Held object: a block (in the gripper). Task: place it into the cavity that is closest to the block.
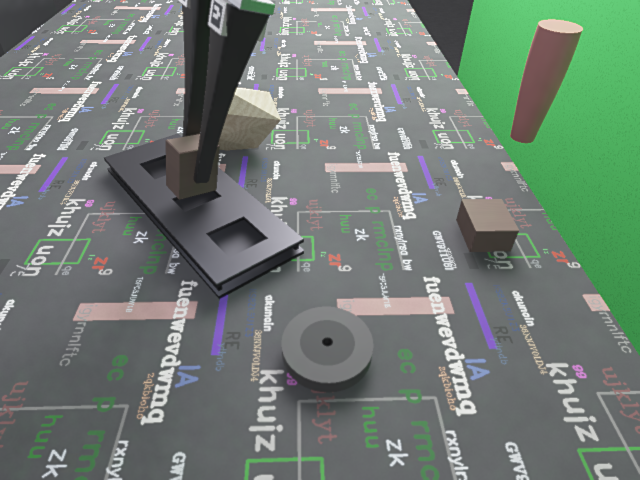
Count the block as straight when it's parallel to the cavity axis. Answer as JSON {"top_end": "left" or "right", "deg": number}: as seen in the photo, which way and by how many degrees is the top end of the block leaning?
{"top_end": "right", "deg": 10.7}
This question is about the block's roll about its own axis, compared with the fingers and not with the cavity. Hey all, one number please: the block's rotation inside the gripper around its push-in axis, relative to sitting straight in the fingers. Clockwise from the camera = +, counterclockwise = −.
-6.9°
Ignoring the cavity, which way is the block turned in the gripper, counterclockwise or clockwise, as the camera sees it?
It's turned counterclockwise in the gripper.
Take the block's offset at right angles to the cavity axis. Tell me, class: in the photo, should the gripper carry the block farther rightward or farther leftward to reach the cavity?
It should carry it farther rightward.
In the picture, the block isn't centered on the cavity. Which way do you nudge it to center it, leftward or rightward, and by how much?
Rightward, 2.6 mm
